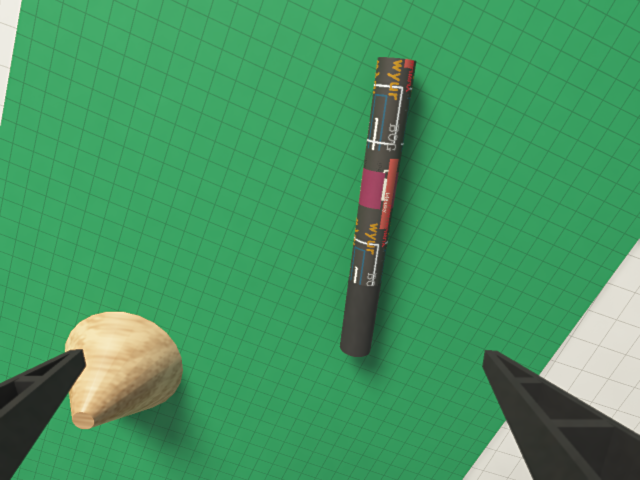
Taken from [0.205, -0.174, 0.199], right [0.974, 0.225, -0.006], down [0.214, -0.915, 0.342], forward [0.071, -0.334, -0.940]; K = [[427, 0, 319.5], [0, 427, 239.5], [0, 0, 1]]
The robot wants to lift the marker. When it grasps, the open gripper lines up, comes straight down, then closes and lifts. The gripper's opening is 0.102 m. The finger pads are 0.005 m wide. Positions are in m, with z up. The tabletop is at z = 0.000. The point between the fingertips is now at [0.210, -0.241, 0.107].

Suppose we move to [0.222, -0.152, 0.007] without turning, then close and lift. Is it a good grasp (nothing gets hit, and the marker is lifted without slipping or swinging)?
No.

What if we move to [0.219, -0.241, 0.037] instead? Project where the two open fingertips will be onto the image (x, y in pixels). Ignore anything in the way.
[196, 260] and [445, 260]

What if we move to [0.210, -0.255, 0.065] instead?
[144, 321] and [427, 321]

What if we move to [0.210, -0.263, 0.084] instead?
[118, 373] and [434, 374]

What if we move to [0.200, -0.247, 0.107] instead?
[46, 372] and [438, 373]

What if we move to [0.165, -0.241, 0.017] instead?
[87, 217] and [316, 217]

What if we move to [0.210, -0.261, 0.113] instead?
[68, 436] and [464, 437]

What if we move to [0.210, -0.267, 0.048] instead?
[157, 324] and [409, 324]
